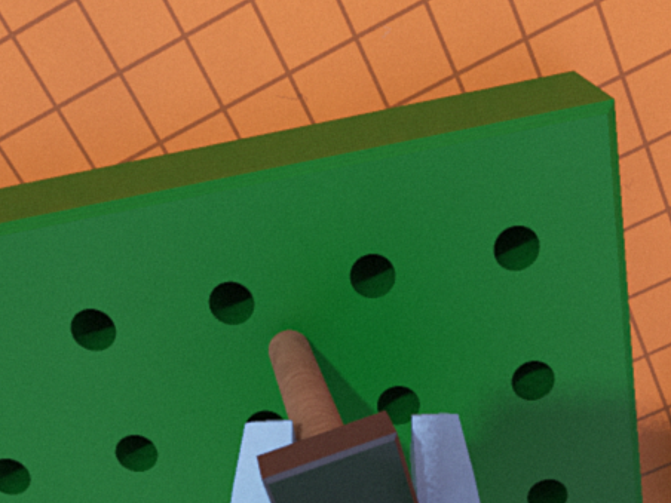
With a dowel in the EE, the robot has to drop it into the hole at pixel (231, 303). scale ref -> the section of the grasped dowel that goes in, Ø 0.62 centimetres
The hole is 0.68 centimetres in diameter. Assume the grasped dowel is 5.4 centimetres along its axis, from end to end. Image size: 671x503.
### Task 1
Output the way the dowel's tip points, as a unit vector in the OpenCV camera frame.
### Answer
[-0.20, -0.44, 0.88]
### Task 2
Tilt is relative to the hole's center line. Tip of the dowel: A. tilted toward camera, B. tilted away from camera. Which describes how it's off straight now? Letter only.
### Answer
B
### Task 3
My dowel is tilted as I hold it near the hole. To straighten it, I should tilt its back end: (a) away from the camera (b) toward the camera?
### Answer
a
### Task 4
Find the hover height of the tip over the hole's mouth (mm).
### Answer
2.5 mm
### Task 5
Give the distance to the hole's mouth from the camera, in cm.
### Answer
15.4 cm
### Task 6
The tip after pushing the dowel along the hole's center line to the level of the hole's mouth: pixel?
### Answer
(289, 344)
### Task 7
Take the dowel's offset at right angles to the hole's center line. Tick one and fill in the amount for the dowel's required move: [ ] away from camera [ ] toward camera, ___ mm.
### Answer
Toward camera, 4.2 mm
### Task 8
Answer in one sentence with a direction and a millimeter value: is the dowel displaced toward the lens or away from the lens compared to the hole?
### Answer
It is displaced 4.2 mm away from the lens.
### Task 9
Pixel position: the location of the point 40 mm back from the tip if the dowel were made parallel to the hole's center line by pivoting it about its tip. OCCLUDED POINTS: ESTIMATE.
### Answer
(271, 480)
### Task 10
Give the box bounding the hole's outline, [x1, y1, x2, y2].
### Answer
[208, 281, 254, 325]
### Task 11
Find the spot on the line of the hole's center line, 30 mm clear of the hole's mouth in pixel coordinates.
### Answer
(206, 385)
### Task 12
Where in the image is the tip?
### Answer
(289, 350)
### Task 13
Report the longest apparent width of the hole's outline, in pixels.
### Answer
47 px
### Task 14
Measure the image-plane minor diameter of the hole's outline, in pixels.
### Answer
43 px
